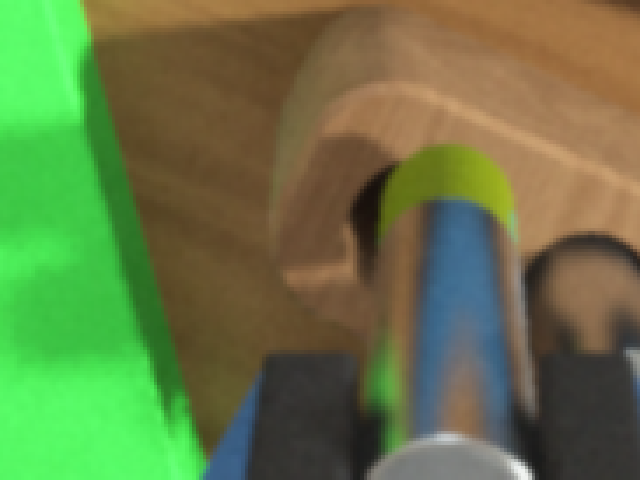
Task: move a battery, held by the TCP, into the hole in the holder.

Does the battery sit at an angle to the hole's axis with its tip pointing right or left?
right

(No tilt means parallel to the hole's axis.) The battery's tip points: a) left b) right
b

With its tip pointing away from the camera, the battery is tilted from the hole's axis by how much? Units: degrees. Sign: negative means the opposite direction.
-1

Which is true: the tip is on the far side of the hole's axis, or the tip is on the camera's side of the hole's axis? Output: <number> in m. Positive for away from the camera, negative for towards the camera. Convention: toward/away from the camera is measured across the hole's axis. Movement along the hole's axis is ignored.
-0.0047

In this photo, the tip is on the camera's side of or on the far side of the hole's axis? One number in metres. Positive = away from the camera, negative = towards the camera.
-0.0047

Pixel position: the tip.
(447, 206)

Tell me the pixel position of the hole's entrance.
(419, 232)

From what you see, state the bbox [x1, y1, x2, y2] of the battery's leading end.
[382, 142, 513, 271]

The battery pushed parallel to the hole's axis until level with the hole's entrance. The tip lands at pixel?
(442, 184)

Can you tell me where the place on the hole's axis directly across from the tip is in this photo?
(423, 257)
